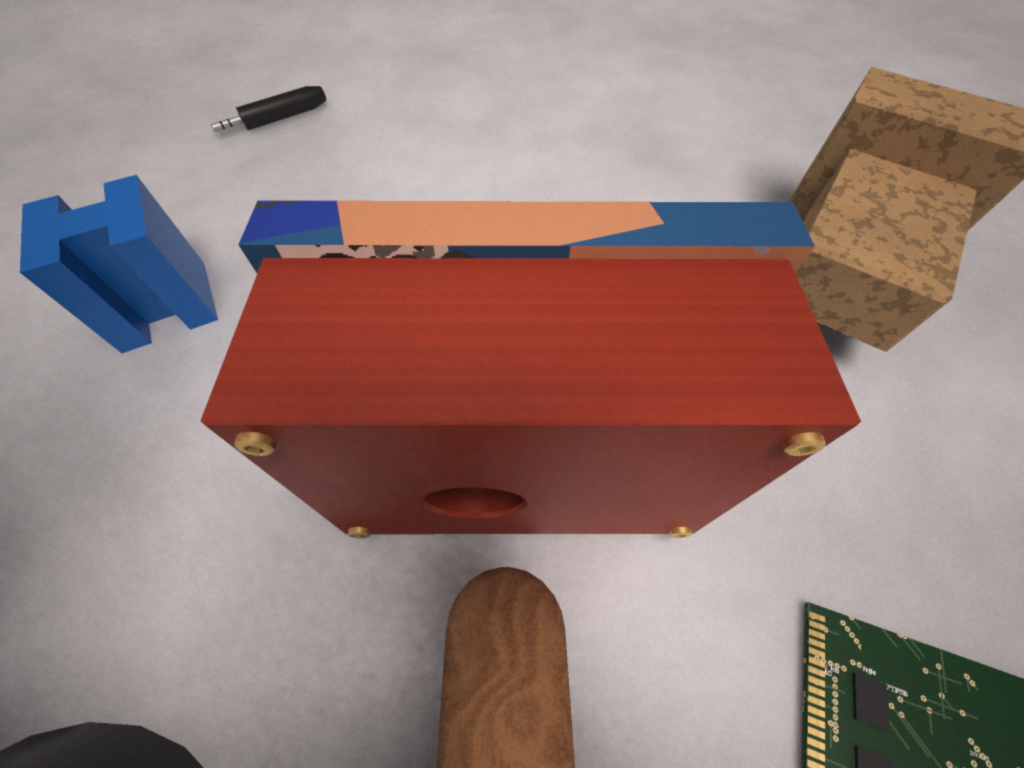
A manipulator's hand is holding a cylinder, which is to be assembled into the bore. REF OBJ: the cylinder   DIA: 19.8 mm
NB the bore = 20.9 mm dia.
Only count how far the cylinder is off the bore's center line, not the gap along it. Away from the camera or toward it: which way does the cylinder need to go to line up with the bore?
away
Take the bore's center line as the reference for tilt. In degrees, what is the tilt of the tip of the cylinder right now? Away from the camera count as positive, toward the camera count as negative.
+6°
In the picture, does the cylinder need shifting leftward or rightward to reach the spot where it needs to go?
It needs shifting leftward.
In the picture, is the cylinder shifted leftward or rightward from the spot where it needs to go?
It's shifted rightward.
